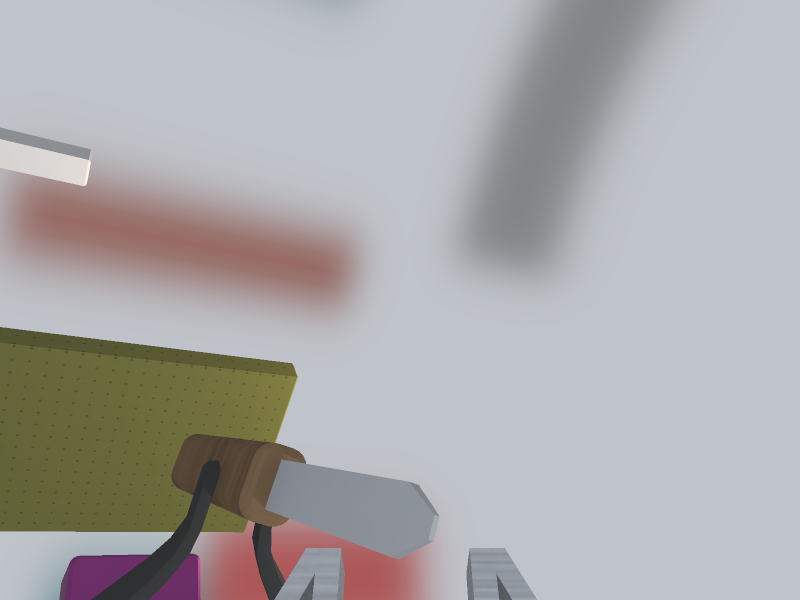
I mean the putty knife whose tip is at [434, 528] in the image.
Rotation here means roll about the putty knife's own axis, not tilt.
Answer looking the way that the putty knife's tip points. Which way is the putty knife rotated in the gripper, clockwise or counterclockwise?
Counterclockwise
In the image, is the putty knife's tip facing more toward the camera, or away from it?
Toward
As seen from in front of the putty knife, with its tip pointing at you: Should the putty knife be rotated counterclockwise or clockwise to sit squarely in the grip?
Counterclockwise
